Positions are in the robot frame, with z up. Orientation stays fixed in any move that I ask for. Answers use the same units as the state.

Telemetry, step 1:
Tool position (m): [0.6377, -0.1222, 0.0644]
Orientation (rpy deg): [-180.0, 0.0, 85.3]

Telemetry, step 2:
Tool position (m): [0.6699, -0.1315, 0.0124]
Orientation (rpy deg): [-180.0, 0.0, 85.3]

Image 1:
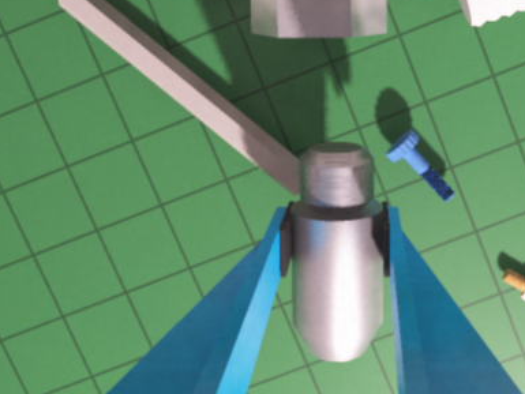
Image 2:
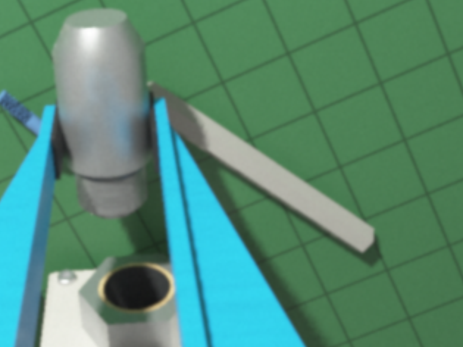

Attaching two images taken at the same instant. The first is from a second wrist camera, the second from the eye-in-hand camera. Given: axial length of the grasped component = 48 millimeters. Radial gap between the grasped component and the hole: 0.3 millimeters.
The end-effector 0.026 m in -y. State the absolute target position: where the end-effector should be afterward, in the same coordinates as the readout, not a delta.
[0.6699, -0.1575, 0.0124]
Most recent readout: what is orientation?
[-180.0, 0.0, 85.3]
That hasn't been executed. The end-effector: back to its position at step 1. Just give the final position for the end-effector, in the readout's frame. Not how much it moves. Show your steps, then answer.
Now at [0.6699, -0.1315, 0.0124]
Move by [-0.0322, 0.0093, 0.0520]
x: 0.6699 - 0.0322 = 0.6377
y: -0.1315 + 0.0093 = -0.1222
z: 0.0124 + 0.0520 = 0.0644
=> [0.6377, -0.1222, 0.0644]
